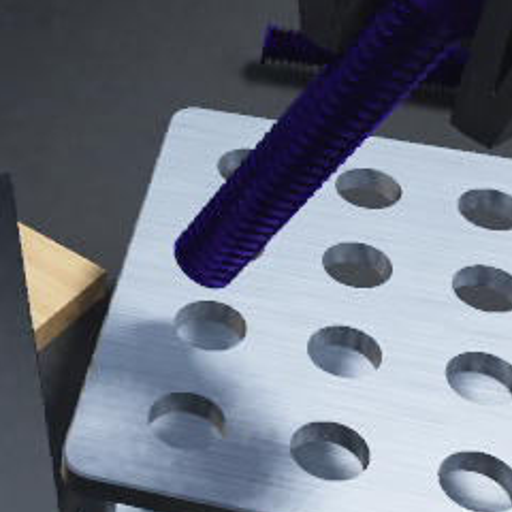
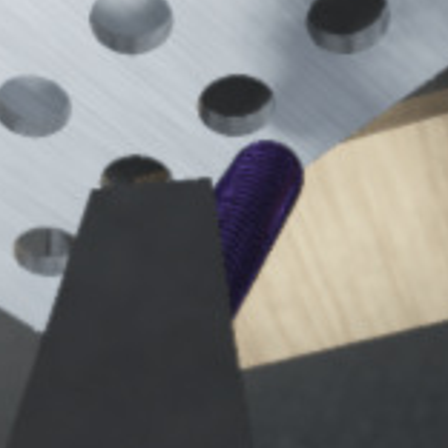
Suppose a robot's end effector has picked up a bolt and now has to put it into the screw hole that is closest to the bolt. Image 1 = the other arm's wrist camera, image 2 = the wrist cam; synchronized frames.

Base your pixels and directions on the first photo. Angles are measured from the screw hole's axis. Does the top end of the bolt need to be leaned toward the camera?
No
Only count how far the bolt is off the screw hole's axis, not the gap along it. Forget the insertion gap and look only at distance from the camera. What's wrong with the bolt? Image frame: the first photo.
Too close to the camera.
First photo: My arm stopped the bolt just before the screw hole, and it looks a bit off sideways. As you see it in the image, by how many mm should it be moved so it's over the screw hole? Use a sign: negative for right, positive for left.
-2.5 mm
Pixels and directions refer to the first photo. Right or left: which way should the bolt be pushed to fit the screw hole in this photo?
It should be pushed to the right.
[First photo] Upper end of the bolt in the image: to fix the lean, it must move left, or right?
left
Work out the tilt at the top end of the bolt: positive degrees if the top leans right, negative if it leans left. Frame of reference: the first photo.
+25°
